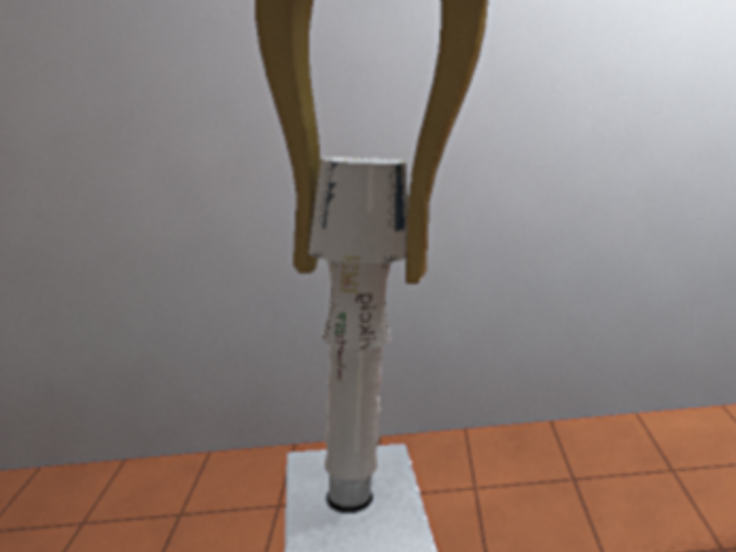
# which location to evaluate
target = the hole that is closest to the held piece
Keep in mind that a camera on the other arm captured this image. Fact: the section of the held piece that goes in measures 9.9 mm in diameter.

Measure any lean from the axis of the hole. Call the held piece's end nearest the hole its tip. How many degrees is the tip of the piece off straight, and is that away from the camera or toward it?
5°, toward the camera
